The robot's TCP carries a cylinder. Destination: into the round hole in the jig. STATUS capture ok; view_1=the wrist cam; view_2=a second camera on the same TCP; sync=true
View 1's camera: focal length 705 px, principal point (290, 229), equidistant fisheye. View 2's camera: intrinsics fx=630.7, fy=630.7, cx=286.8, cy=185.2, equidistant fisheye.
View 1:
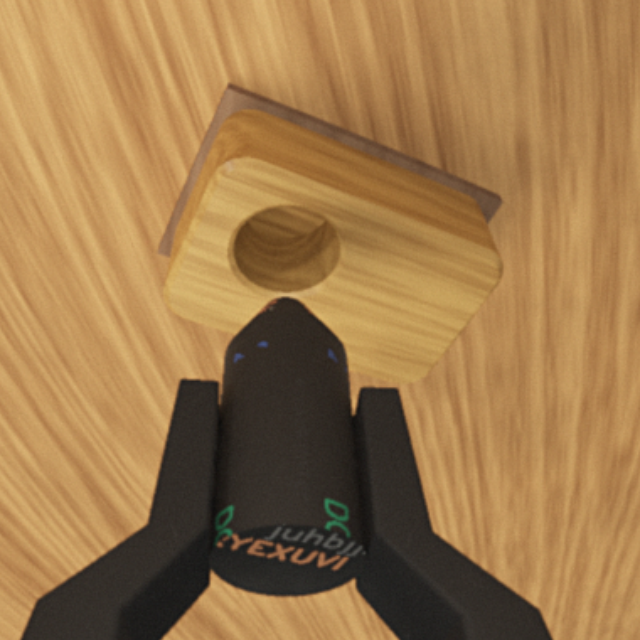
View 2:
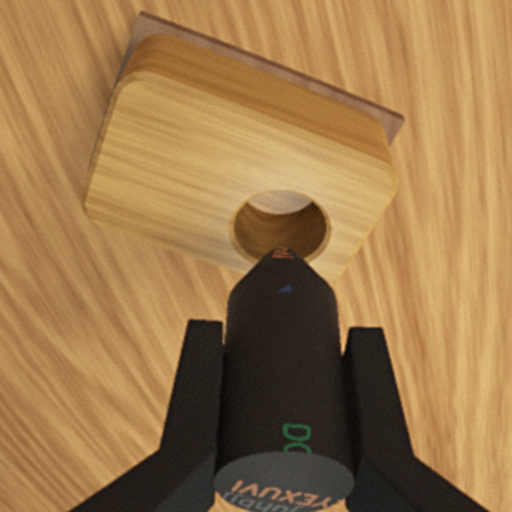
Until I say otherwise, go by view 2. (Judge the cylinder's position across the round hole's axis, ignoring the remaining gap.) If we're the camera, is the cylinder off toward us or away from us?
toward us
